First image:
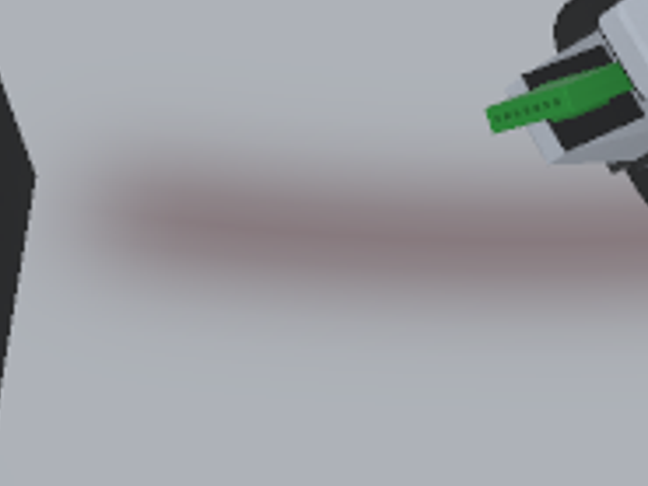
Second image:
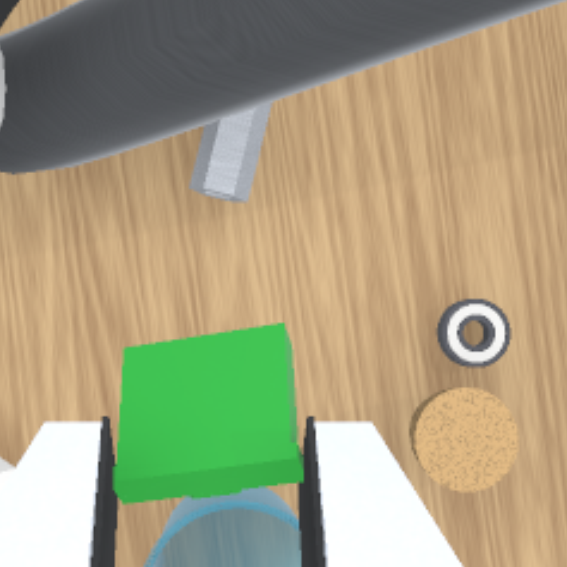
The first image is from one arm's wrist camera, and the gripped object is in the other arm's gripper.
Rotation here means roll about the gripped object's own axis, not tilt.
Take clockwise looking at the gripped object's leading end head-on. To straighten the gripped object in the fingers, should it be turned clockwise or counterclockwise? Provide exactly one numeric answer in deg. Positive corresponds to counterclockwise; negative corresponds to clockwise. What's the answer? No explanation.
15
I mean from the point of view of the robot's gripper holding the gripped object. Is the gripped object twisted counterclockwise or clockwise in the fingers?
counterclockwise
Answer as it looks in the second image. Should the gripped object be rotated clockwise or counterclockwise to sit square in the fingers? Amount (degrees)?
clockwise, 15 degrees
